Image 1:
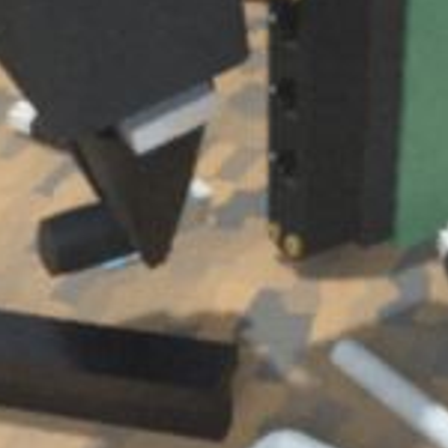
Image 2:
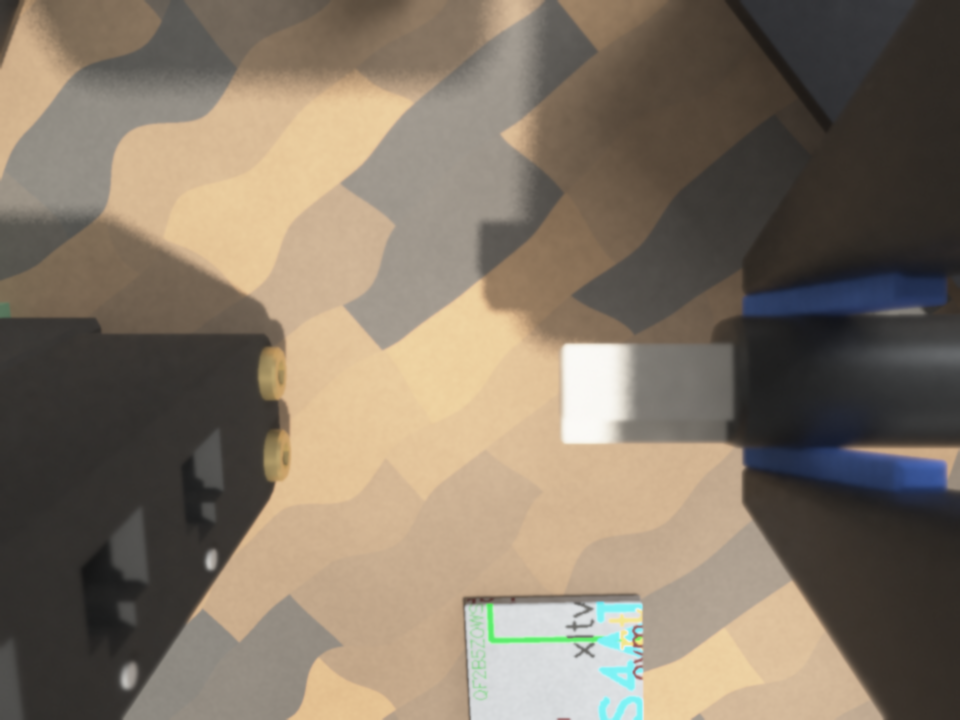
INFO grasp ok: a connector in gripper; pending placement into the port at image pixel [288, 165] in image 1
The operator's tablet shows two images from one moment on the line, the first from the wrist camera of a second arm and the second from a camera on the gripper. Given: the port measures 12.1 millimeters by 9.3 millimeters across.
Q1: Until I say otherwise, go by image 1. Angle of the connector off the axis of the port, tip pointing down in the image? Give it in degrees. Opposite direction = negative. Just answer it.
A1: 0
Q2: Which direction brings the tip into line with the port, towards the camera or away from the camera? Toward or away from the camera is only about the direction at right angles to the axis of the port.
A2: away
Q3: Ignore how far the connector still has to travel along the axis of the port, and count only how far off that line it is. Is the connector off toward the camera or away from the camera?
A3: toward the camera
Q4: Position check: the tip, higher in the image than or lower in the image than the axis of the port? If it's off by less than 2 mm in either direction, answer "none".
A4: lower
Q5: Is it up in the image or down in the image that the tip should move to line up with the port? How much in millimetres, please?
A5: up, 3.4 mm
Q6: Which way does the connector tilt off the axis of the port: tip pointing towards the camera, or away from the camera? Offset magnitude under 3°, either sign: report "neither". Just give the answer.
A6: neither
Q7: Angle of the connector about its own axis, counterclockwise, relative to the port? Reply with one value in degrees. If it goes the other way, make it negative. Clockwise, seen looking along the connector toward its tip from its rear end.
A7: -15
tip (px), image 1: (205, 201)
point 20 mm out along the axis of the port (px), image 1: (232, 181)
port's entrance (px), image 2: (203, 479)
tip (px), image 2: (560, 382)
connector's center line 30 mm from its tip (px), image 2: (888, 381)
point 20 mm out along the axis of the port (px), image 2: (404, 481)
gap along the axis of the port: 35.2 mm
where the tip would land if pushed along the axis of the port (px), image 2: (188, 380)
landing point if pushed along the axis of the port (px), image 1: (309, 171)
